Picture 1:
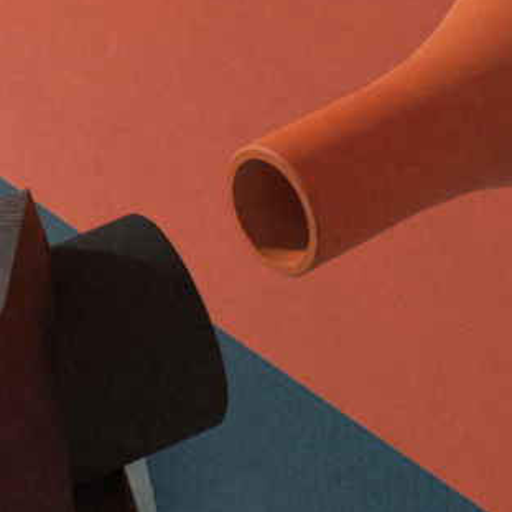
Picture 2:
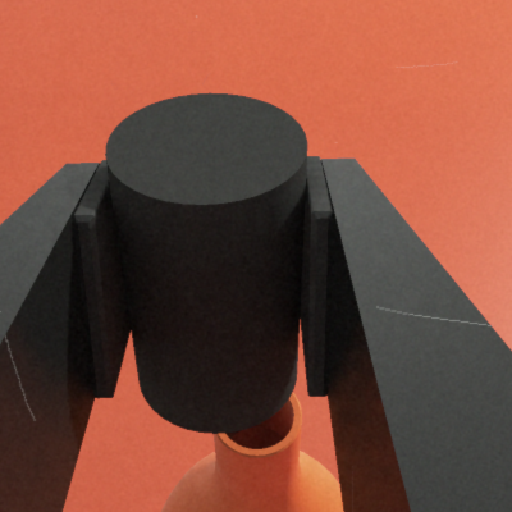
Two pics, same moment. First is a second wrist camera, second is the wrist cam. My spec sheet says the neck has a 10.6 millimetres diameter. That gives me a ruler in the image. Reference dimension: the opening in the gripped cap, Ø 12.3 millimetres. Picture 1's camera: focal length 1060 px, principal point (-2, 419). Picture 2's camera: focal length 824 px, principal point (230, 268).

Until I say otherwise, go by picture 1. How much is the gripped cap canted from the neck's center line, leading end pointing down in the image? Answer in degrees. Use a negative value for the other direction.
+5
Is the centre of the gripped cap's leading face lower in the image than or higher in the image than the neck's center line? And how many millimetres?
3.7 mm lower
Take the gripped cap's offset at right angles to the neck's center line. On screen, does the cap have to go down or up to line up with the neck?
Up
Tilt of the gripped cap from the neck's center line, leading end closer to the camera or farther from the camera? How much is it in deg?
10 degrees closer
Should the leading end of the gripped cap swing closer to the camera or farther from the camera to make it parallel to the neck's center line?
farther
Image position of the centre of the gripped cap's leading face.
(174, 319)
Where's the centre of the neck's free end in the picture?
(269, 213)
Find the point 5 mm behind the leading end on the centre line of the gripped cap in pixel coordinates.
(113, 345)
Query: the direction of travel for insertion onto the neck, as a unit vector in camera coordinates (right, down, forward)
[0.85, -0.45, 0.26]
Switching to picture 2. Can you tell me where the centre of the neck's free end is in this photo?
(256, 414)
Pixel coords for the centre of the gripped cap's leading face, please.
(217, 371)
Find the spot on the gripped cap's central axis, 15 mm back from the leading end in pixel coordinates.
(212, 265)
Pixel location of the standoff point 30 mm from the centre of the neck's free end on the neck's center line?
(254, 255)
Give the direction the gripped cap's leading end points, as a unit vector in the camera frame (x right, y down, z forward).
[0.02, 0.75, 0.66]
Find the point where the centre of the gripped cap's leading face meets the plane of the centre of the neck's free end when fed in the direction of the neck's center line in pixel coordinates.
(221, 414)
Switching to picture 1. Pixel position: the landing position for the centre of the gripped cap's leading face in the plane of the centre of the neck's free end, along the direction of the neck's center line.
(281, 263)
